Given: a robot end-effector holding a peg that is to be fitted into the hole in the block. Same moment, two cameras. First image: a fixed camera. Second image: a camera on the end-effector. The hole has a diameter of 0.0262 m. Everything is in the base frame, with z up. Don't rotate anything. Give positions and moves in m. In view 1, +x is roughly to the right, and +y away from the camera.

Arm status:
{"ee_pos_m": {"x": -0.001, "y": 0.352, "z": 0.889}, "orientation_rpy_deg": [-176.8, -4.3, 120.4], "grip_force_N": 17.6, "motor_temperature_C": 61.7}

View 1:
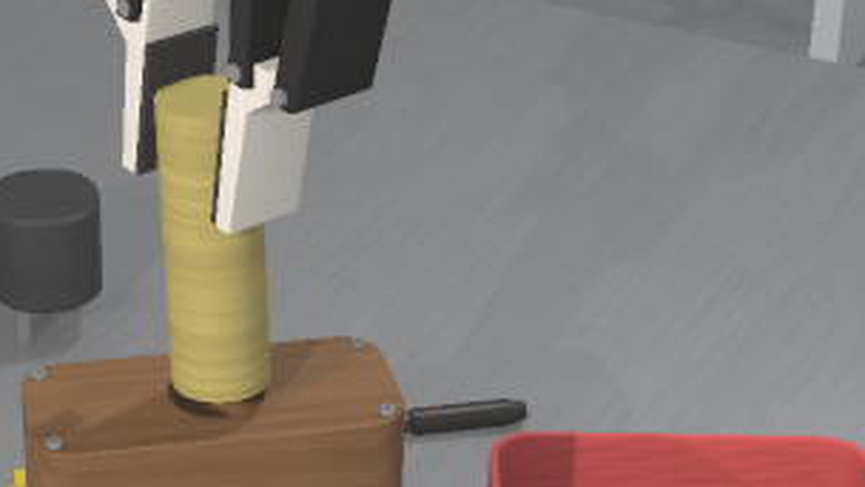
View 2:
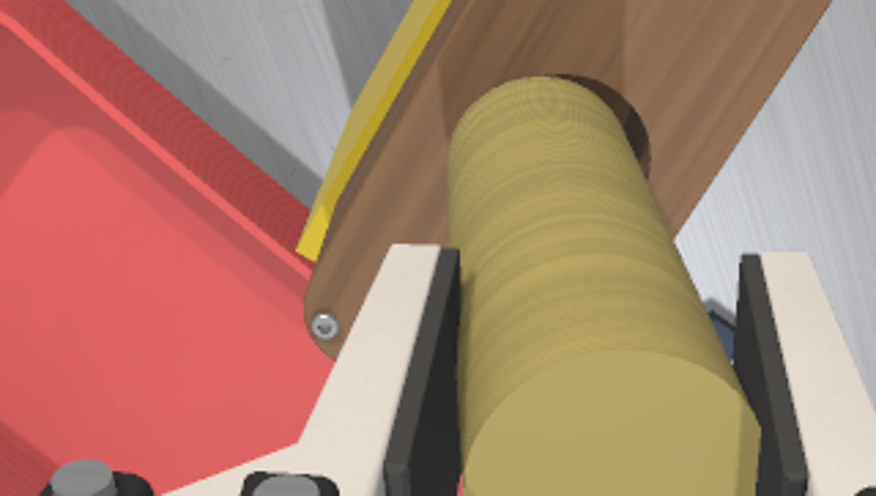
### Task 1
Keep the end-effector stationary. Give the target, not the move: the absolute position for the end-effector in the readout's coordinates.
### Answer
{"x": -0.001, "y": 0.352, "z": 0.889}
